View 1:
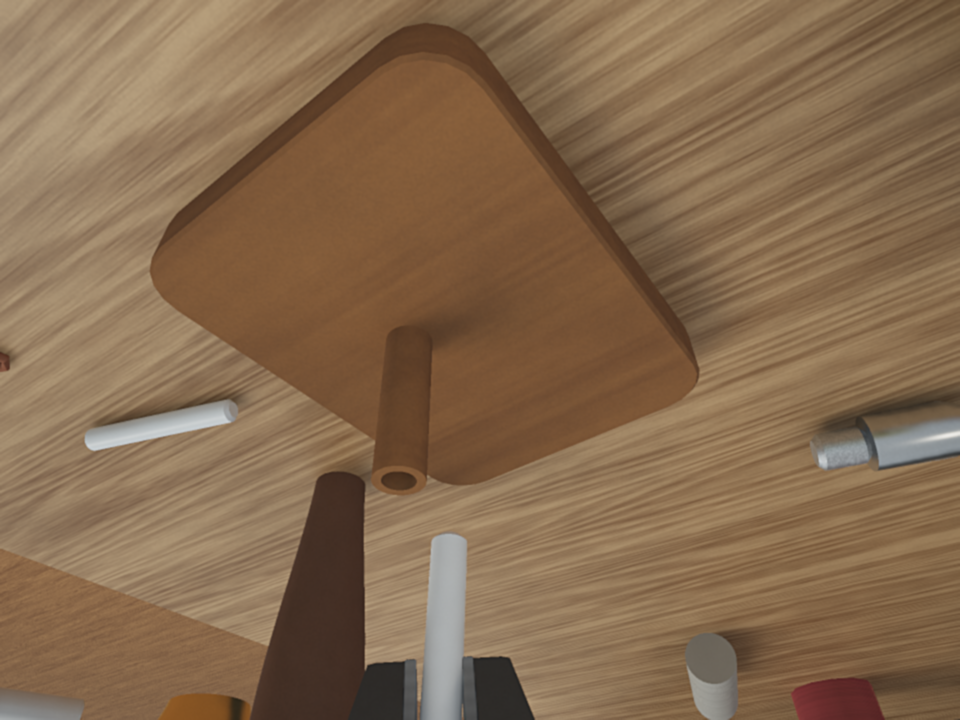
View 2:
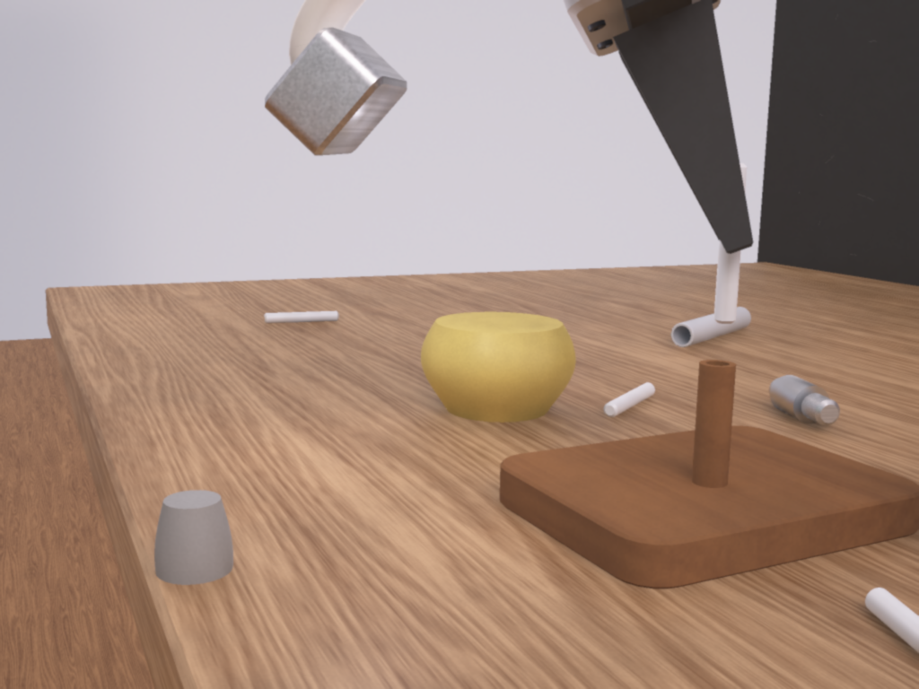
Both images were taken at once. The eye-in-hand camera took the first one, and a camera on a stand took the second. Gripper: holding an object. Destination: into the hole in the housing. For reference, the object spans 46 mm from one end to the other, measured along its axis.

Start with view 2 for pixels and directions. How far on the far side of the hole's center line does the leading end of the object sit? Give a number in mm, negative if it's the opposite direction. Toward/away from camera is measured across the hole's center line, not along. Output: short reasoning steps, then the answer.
View 2: tip at x=724, y=322, hole at x=717, y=363
View 1: tip at x=449, y=537, hole at x=398, y=481
Let g be the gap along the axis, d the offset away from view 2's camera, and s the offset to the right in view 2
s ≈ 1.2 mm
In view 2 it looks 12.1 mm out along the axis: 0.98 g + 0.2 d = 12.1
In view 1 it looks 9.7 mm across the axis (right is positive): 1.0 d + 0.04 s = 9.7
Solving: g = 10.4 mm, d = 9.7 mm
Final answer: 9.7
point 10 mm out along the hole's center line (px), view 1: x=395, y=530
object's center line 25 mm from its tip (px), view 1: x=442, y=689
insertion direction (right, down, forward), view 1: [-0.02, -0.74, 0.67]
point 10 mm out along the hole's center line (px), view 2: x=720, y=329
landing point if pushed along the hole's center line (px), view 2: x=722, y=357
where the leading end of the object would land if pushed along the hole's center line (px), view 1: x=450, y=486
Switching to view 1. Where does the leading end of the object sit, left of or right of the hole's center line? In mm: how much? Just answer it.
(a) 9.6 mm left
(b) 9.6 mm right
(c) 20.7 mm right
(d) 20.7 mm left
b
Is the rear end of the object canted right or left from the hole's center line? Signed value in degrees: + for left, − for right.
2
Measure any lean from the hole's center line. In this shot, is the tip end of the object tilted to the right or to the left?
It's tilted to the right.
